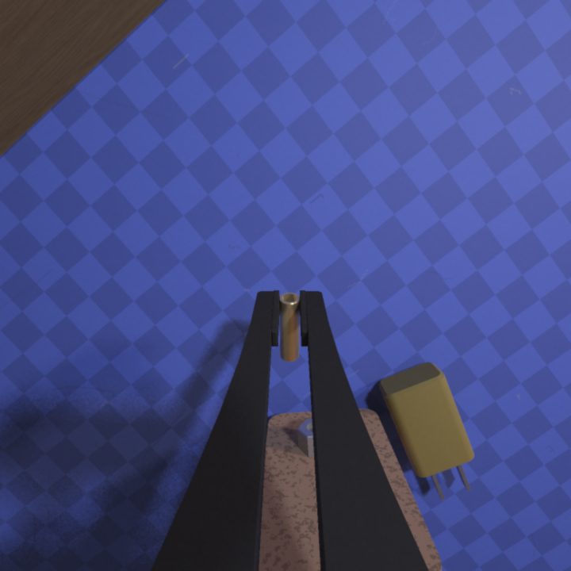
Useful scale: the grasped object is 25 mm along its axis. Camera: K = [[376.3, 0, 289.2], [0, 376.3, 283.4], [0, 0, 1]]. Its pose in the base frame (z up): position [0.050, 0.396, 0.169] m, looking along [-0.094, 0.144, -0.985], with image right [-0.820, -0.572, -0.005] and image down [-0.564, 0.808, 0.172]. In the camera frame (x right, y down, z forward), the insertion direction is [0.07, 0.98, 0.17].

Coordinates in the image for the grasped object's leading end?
[289, 355]

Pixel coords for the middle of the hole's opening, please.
[316, 426]

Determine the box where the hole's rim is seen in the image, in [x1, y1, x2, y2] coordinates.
[306, 421, 325, 432]

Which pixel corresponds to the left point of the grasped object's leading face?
[280, 355]

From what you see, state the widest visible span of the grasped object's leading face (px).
19 px

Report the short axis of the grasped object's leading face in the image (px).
13 px

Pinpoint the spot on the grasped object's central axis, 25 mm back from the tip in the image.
[289, 298]

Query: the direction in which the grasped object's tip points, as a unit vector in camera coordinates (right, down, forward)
[0.00, 0.86, 0.52]

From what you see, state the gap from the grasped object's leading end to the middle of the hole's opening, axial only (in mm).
31 mm

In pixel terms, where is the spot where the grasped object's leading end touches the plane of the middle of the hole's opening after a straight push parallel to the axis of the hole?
[295, 432]

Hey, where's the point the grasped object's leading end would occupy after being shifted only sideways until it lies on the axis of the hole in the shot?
[311, 351]

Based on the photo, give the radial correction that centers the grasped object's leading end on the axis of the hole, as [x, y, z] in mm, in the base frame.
[-6.2, -5.1, -2.7]

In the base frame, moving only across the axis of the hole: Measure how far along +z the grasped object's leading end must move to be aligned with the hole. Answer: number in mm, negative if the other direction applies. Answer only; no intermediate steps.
-3

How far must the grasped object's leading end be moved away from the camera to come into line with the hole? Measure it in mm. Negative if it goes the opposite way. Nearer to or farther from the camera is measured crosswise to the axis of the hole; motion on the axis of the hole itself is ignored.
3

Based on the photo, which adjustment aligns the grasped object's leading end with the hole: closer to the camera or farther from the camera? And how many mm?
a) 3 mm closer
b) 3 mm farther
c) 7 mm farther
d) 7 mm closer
b

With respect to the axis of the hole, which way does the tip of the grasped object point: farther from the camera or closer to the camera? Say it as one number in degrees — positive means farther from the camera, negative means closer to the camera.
21

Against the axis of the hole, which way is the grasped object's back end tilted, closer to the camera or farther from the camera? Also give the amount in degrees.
Closer, 21°

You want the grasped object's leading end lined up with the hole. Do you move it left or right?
Right

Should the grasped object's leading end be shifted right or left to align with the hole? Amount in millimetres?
Right, 8 mm

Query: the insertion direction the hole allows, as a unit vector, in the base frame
[-0.63, 0.78, 0.00]

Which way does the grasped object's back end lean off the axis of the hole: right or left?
Right

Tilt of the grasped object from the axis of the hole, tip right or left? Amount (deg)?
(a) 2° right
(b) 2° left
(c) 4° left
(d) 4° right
c
